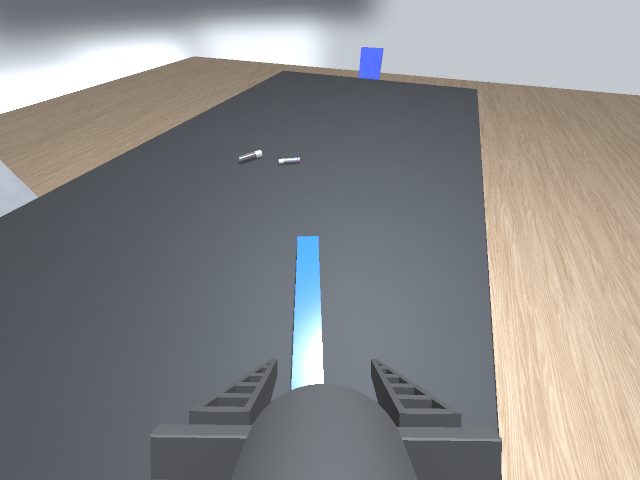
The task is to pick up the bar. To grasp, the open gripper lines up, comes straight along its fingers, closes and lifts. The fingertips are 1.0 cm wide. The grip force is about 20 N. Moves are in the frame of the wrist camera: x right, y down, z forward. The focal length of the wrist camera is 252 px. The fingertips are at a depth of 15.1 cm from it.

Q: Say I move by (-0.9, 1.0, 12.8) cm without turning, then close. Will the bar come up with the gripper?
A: Yes

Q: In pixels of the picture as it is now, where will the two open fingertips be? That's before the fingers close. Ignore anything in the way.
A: (288, 317) and (339, 317)

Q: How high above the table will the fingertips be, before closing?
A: 0.9 cm
